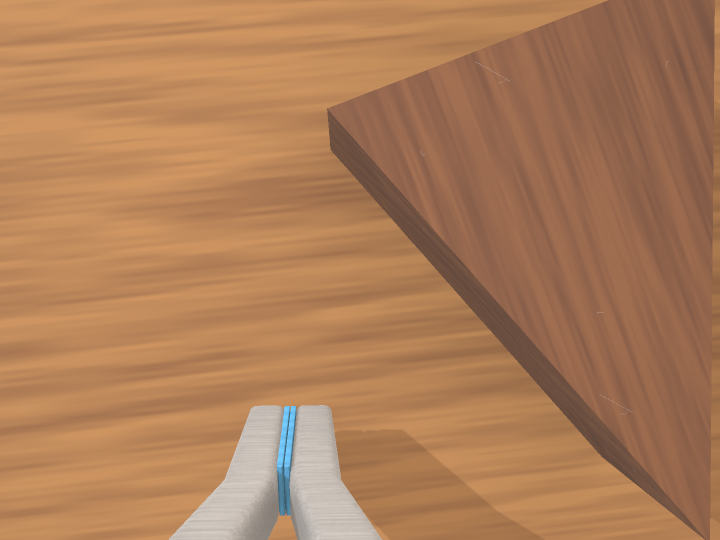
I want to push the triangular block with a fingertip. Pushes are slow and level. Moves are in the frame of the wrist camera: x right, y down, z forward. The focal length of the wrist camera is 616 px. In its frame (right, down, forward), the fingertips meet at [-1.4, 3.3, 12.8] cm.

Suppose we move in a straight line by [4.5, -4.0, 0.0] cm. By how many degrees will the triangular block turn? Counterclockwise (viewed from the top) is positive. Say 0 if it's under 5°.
0

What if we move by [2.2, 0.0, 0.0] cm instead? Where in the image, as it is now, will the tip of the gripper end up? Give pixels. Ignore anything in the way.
[397, 431]
